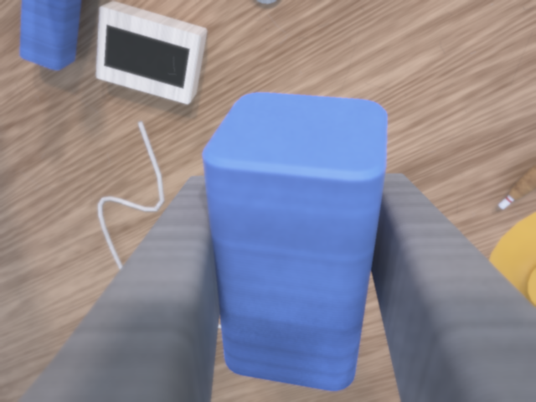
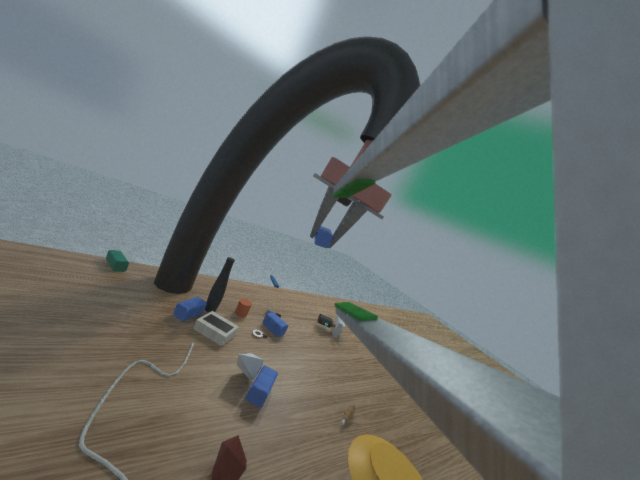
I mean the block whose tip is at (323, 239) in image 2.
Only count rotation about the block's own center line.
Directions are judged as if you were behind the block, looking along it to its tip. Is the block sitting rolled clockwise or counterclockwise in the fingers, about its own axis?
Clockwise
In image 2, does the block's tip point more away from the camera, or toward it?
Toward
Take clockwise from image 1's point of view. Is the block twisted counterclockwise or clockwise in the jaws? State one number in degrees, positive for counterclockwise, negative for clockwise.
-12
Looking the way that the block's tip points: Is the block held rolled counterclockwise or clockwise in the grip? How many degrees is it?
12° clockwise
